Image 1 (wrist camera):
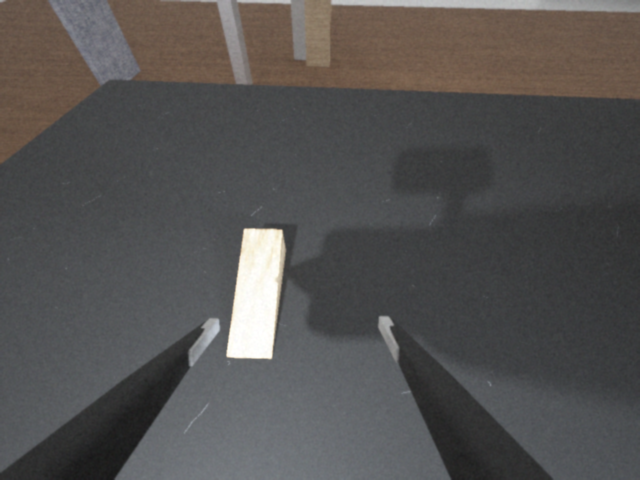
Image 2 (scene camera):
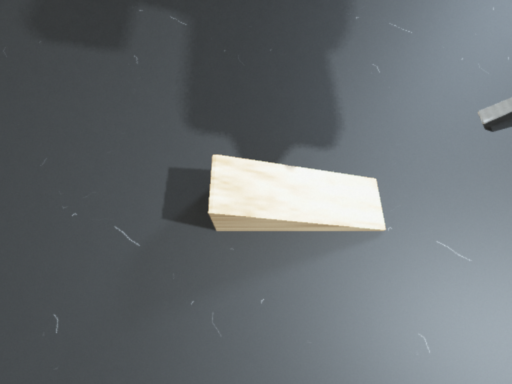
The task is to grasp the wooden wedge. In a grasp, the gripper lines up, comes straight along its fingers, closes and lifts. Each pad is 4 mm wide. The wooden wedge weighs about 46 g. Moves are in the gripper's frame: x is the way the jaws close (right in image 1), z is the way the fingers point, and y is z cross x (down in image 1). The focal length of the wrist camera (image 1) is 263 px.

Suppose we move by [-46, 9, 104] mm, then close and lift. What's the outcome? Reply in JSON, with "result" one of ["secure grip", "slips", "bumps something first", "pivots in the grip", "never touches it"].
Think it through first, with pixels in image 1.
Open fingertips: [211, 283] and [304, 282]
Their height above the table: 11 mm
Way in: clear.
The fingers overlap it by 13 mm from their tips.
Width at the pads: 36 mm
Once gripped, the pads press on it head-on.
Weight: about 46 g
Center of mass: [260, 276]
The pads can hold that.
Answer: {"result": "secure grip"}
